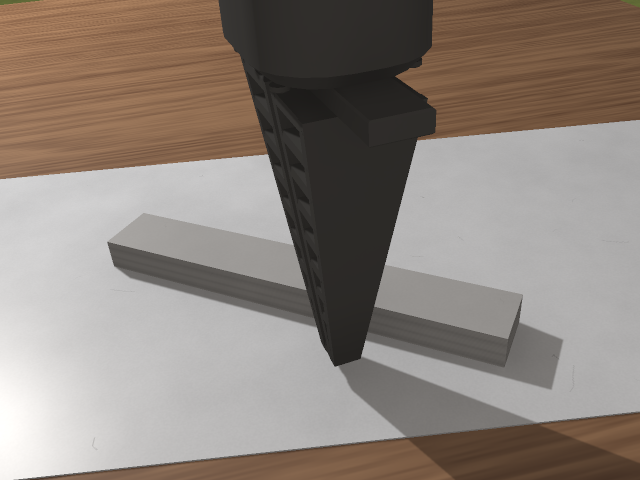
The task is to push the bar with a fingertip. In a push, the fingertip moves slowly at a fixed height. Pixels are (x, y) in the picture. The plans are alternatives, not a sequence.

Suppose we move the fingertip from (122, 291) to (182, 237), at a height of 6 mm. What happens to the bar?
It slides, and turns clockwise by about 15° (seen from above).

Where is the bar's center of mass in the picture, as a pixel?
(297, 278)

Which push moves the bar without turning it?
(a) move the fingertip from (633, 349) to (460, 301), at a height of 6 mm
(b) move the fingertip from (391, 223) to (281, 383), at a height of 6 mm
(a)

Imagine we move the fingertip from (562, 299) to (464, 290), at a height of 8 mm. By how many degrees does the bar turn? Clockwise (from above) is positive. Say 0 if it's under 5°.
0

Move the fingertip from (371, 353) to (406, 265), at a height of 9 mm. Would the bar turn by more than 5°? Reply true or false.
true
